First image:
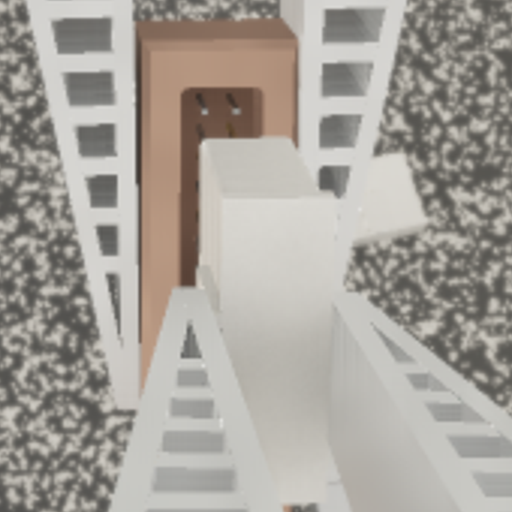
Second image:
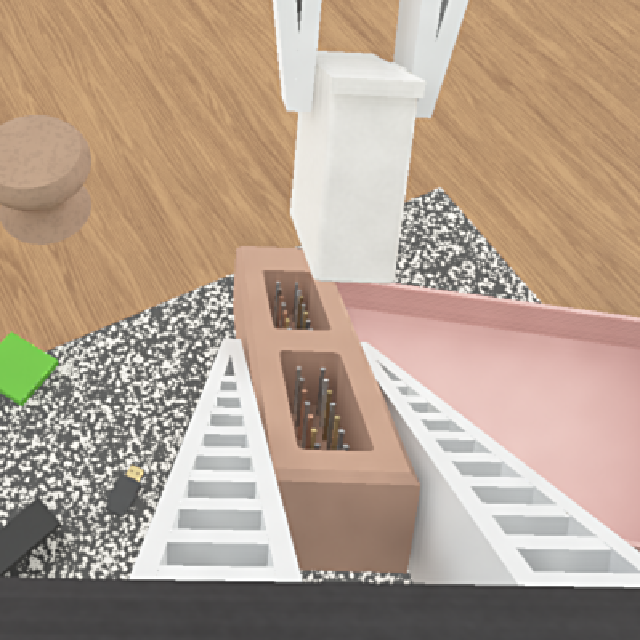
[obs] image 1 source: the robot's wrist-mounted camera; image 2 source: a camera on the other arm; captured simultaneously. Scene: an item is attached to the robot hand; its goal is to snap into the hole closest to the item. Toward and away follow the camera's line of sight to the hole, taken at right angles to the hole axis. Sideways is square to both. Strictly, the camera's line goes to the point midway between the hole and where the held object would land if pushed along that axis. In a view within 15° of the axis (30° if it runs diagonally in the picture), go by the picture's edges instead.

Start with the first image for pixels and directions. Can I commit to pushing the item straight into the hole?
Yes. It's lined up and straight, so guide it straight in.
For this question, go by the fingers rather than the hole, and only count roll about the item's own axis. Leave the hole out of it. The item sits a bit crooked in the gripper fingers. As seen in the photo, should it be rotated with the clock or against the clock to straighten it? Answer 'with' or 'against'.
with
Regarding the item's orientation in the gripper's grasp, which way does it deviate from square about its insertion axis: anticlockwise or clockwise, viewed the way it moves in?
Anticlockwise
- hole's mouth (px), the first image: x=220, y=204
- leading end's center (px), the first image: x=244, y=268
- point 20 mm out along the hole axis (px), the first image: x=238, y=253
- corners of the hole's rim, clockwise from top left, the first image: x=180, y=88, x=264, y=86, x=259, y=316, x=179, y=318
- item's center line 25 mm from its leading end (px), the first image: x=273, y=348
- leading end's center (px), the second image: x=336, y=245
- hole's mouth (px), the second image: x=321, y=395
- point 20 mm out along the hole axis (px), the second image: x=332, y=279
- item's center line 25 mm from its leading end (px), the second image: x=353, y=77
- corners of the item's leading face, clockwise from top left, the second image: x=289, y=213, x=353, y=216, x=395, y=285, x=313, y=281
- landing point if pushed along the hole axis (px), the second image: x=321, y=395
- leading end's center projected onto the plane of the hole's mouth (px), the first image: x=221, y=204
